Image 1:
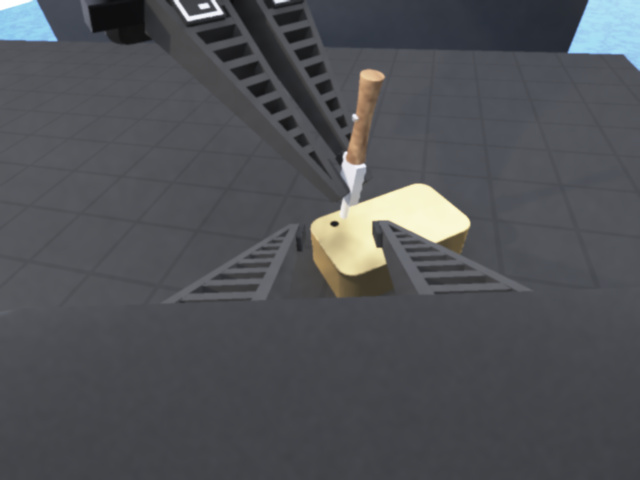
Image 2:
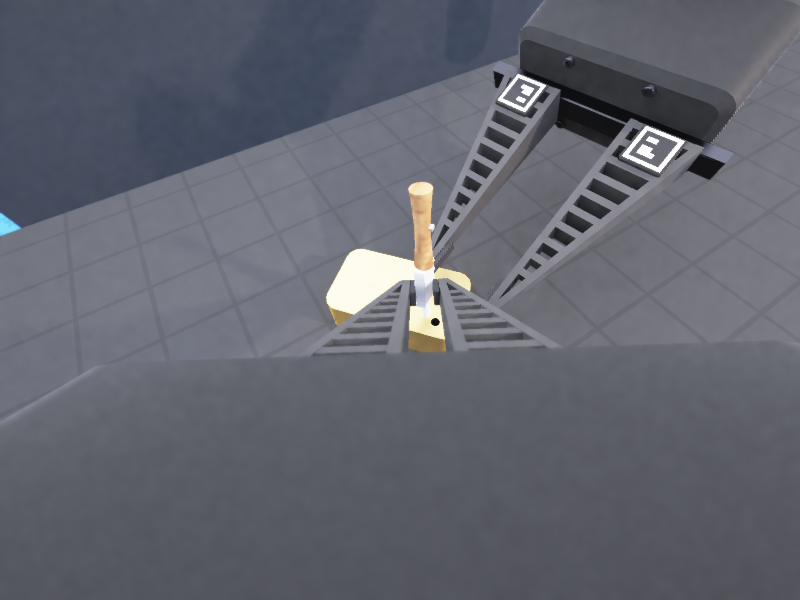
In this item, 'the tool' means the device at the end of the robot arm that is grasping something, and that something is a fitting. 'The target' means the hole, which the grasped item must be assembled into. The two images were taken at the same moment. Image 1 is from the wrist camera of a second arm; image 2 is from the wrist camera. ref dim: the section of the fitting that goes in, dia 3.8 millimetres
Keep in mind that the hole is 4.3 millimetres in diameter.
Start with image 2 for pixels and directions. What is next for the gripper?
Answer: Tilt the fitting's back end 3.5 degrees to the right and 8.9 degrees toward the viewer, pivoting on its lower end. Shift the fitting 4.4 mm to the right and 1.5 mm toward the viewer. Then guide it straight in.
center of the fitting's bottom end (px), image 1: (343, 216)
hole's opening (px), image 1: (334, 223)
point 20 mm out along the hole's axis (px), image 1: (333, 188)
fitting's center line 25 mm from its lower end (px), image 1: (352, 173)
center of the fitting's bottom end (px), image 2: (426, 315)
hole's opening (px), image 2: (435, 322)
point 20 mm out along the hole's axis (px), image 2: (437, 299)
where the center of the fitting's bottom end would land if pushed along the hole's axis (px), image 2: (426, 318)
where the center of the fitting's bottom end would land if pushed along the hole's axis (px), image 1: (343, 221)

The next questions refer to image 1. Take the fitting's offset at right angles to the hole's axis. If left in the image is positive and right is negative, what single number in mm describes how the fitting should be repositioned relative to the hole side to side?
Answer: +4.4 mm

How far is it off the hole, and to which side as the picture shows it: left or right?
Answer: 4.4 mm to the right
